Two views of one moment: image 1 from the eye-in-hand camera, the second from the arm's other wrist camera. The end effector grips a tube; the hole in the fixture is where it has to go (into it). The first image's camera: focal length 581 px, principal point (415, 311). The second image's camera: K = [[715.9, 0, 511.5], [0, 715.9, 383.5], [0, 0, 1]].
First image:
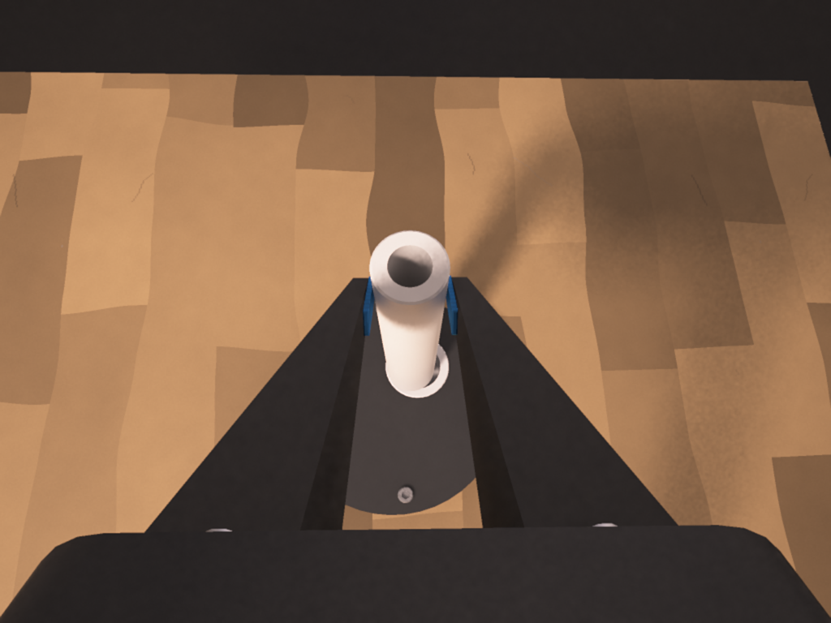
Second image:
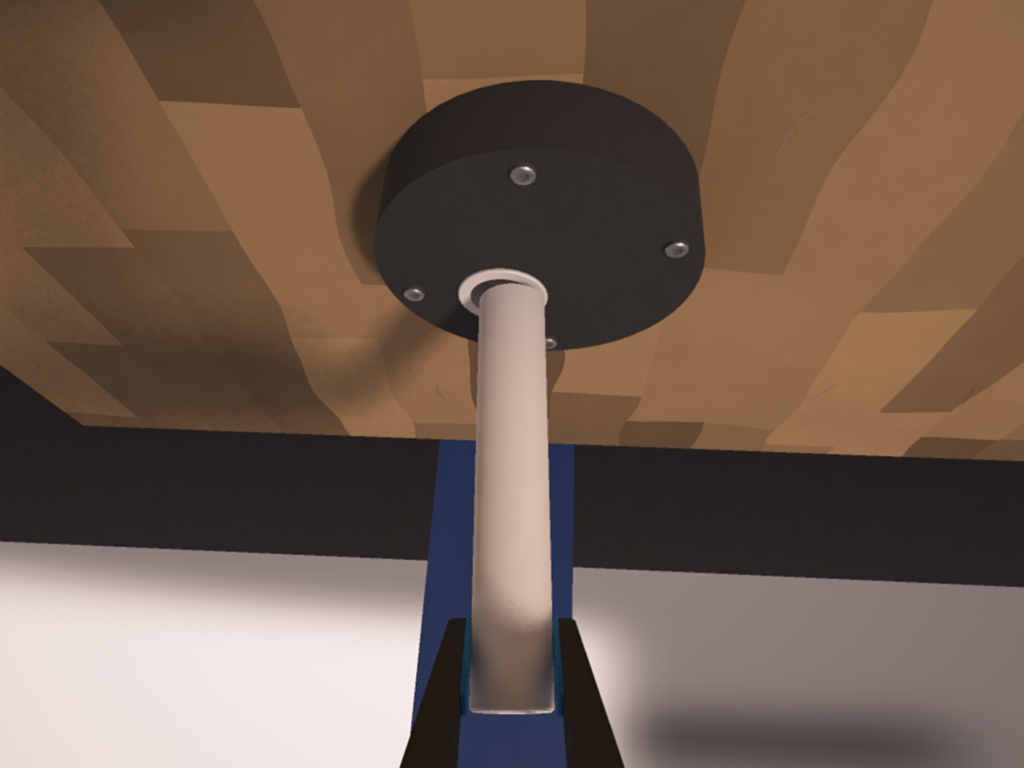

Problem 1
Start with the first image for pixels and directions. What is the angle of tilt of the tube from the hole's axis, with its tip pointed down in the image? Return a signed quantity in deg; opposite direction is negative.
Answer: 0
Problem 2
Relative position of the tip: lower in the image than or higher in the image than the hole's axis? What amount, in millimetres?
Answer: Lower, 2 mm
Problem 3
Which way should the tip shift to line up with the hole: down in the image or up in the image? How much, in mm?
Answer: Up, 2 mm
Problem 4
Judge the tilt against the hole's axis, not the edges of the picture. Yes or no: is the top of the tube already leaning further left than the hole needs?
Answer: yes
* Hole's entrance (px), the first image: (417, 365)
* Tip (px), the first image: (410, 368)
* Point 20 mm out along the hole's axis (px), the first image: (420, 355)
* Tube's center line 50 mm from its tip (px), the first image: (410, 338)
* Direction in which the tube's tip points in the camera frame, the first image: [-0.01, 0.31, 0.95]
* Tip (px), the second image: (512, 302)
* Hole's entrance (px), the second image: (502, 298)
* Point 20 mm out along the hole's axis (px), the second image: (499, 352)
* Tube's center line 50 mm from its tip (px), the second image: (512, 449)
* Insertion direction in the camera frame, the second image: [0.05, -0.89, 0.45]
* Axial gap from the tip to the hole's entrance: 3 mm
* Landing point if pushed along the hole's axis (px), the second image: (512, 295)
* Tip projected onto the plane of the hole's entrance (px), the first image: (410, 369)
